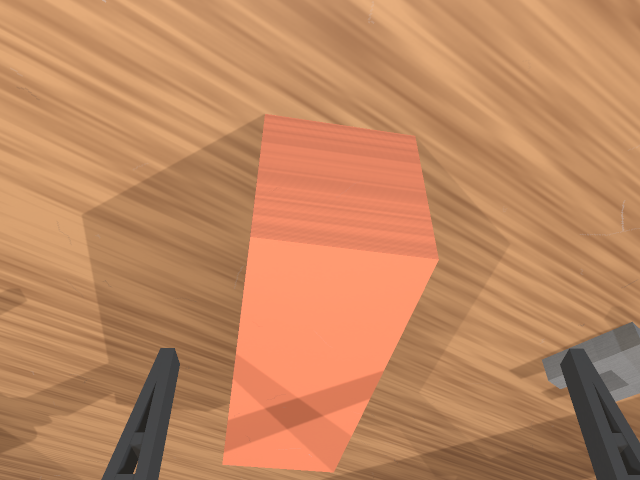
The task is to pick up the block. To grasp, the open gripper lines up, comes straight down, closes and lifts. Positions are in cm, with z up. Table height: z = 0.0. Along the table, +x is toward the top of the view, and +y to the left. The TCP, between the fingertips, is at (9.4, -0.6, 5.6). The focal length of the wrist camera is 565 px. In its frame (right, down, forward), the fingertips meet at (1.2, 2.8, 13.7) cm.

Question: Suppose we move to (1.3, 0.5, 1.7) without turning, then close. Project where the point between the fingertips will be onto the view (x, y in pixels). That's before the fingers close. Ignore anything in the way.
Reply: (322, 382)

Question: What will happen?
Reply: It's held firmly, and lifts cleanly.

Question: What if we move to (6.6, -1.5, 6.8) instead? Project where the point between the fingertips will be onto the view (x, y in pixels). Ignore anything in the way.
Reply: (401, 450)

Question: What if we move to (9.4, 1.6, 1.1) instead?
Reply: (288, 224)
